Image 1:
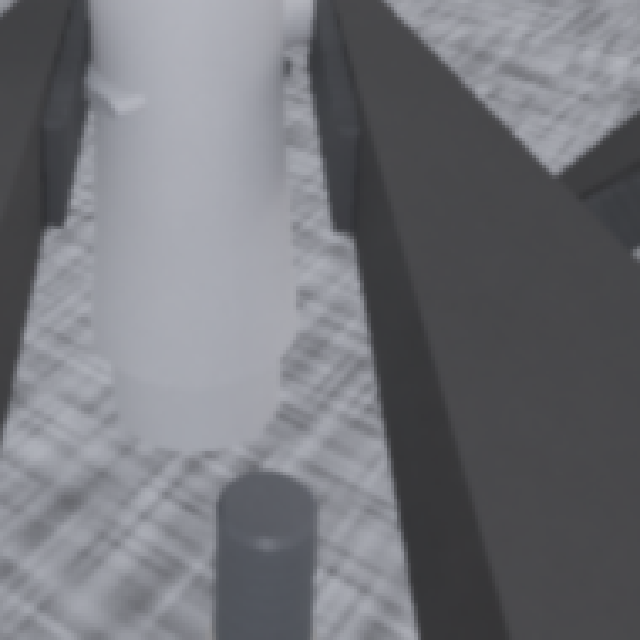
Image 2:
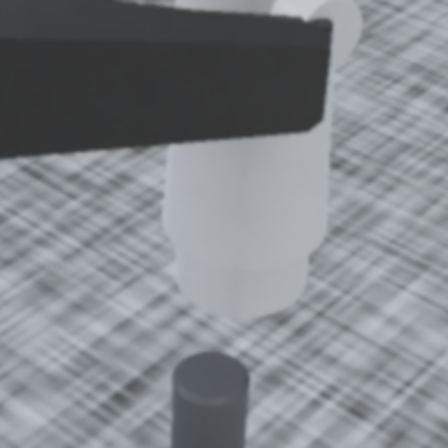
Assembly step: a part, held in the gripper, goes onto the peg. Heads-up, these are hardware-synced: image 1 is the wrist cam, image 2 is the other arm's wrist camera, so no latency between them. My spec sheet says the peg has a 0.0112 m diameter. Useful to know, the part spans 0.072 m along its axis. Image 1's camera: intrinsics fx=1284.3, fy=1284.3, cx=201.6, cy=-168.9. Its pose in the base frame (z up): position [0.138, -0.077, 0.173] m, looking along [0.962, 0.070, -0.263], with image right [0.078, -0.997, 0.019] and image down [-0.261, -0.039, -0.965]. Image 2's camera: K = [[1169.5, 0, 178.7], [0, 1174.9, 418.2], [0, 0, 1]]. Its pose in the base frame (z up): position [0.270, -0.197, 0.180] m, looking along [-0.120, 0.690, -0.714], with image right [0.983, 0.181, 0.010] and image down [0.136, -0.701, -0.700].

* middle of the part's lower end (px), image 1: (196, 394)
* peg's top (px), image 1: (267, 503)
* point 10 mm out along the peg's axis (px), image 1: (270, 425)
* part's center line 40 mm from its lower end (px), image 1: (187, 55)
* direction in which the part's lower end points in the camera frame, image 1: [0.02, 0.97, 0.26]
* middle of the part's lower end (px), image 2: (240, 278)
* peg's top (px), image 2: (211, 374)
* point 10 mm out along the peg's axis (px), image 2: (213, 320)
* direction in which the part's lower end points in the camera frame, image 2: [-0.02, 0.73, 0.69]
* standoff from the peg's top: 11.2 mm
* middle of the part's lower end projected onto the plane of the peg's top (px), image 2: (237, 338)
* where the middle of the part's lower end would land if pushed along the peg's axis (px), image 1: (194, 480)

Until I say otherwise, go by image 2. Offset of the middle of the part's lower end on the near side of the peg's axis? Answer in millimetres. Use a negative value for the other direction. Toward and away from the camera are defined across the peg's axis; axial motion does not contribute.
-7.8

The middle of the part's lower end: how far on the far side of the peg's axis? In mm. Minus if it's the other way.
7.8

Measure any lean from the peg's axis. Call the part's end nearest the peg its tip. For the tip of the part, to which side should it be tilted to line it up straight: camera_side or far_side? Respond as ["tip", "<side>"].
["tip", "far_side"]

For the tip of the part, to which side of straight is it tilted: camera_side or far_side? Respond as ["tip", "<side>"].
["tip", "camera_side"]

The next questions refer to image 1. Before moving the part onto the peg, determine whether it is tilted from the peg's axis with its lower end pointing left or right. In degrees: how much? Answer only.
right, 2°

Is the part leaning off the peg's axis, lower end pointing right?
yes
